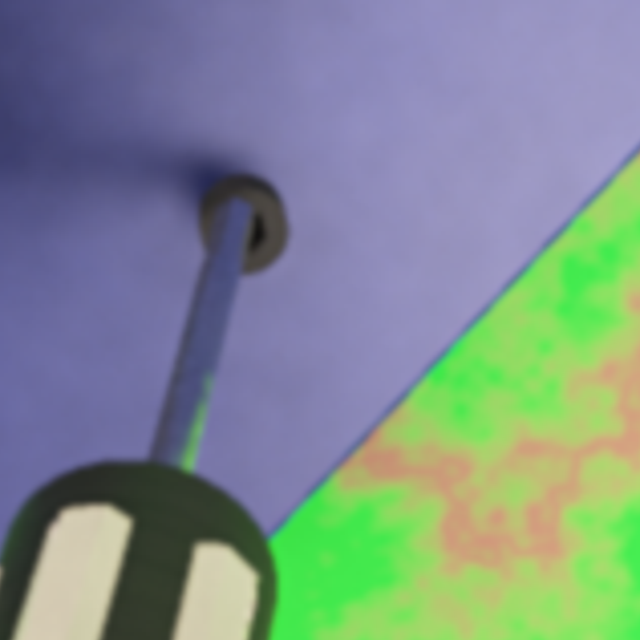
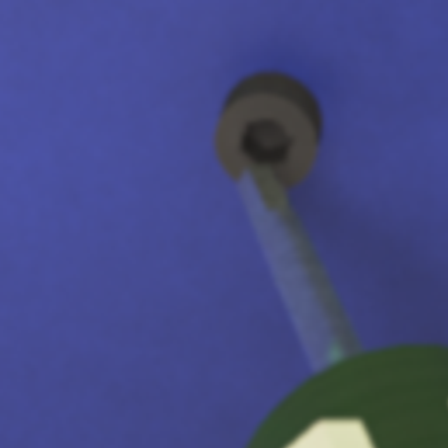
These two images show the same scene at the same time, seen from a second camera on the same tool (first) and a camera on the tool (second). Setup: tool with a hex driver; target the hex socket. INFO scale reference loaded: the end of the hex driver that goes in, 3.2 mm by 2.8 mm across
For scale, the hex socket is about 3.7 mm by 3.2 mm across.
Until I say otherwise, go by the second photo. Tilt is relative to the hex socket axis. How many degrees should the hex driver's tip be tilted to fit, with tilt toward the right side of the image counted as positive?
13°
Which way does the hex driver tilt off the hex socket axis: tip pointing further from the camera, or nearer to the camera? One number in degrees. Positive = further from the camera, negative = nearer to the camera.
7
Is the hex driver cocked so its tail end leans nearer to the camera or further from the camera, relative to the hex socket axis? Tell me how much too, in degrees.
7 deg nearer
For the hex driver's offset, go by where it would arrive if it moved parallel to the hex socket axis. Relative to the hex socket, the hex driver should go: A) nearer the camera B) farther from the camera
A
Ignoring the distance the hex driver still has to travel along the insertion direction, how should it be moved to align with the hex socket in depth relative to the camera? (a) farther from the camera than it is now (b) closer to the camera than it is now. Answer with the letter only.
b
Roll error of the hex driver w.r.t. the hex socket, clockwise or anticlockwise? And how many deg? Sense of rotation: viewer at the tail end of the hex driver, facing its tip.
14 deg clockwise
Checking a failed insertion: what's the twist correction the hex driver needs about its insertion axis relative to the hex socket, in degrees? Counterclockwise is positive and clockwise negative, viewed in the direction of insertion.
14°
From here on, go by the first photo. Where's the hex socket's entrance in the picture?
[244, 232]
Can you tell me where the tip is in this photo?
[235, 214]
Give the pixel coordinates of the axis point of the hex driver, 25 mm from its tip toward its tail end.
[194, 369]
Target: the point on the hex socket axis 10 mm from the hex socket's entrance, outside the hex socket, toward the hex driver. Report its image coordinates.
[253, 269]
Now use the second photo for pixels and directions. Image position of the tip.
[258, 183]
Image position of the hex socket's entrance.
[265, 144]
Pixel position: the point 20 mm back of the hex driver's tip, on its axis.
[304, 284]
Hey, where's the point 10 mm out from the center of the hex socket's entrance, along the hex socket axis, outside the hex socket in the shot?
[250, 198]
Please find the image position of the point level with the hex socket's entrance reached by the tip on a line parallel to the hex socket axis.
[261, 173]
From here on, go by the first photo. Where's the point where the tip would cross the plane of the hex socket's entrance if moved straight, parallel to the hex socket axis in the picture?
[234, 208]
